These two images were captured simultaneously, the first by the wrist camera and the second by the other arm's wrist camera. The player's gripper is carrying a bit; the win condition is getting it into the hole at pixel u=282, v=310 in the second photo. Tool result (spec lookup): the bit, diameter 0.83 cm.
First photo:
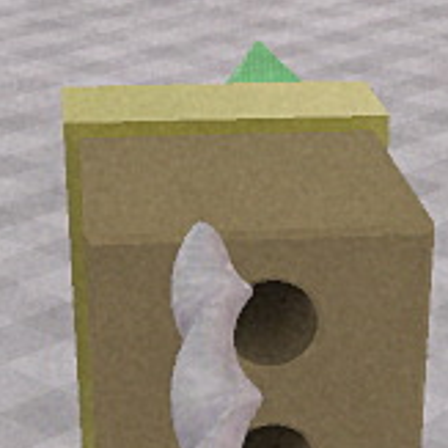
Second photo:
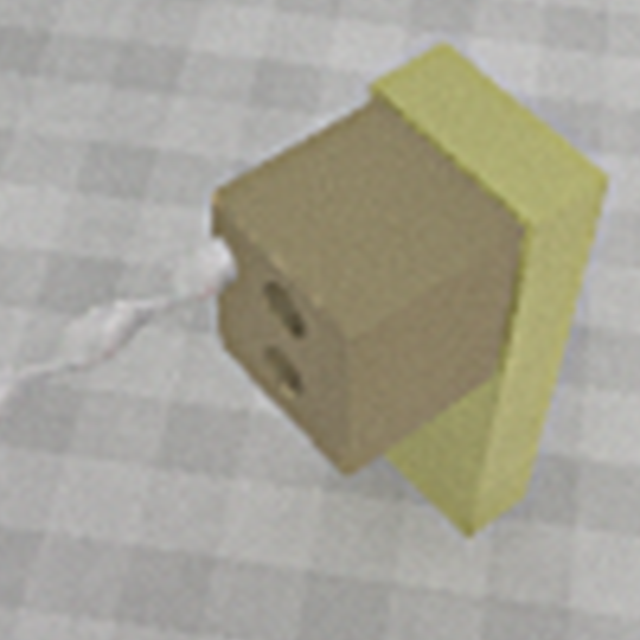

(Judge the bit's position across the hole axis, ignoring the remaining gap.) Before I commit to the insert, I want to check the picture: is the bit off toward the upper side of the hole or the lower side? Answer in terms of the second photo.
It's off toward the upper side in the picture.

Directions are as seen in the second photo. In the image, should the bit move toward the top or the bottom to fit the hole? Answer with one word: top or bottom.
bottom

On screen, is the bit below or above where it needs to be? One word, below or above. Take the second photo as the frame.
above

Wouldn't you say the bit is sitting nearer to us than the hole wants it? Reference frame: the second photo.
Yes

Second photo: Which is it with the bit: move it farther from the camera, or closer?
Move it farther from the camera, 5 mm.

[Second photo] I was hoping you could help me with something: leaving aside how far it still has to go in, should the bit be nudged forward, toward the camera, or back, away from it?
back

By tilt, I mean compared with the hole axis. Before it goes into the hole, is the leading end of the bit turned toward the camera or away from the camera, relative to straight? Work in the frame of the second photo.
toward

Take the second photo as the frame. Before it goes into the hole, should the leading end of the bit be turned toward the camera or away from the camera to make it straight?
away

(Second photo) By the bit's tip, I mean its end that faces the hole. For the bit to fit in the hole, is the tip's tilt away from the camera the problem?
No
